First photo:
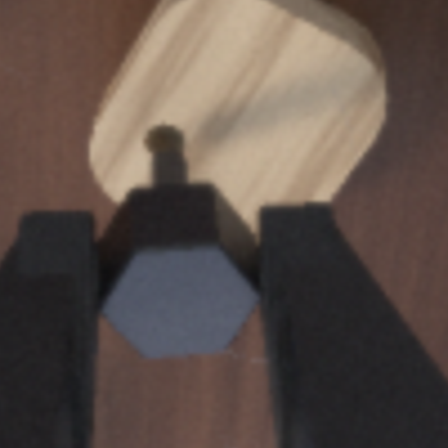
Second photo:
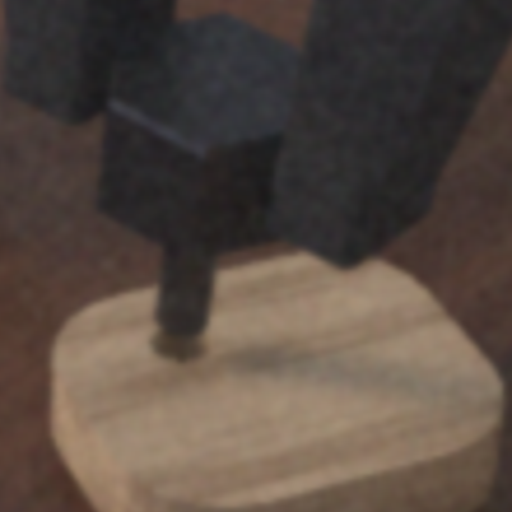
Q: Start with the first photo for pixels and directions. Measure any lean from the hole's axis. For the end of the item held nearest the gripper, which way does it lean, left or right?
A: right
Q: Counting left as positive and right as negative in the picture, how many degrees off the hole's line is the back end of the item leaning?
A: -9°
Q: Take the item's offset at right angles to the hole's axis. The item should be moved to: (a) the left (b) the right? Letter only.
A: a
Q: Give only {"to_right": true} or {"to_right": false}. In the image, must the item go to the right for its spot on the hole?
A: {"to_right": false}
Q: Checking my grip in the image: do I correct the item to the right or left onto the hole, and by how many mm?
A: Left, 0.9 mm
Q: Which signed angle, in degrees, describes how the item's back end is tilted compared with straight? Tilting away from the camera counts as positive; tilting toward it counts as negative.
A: +3°
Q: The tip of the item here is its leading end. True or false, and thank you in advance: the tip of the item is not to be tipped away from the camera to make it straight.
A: False
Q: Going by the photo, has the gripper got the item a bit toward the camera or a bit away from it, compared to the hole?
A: A bit away from the camera, 0.9 mm.
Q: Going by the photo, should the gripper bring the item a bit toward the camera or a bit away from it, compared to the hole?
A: A bit toward the camera, 0.9 mm.
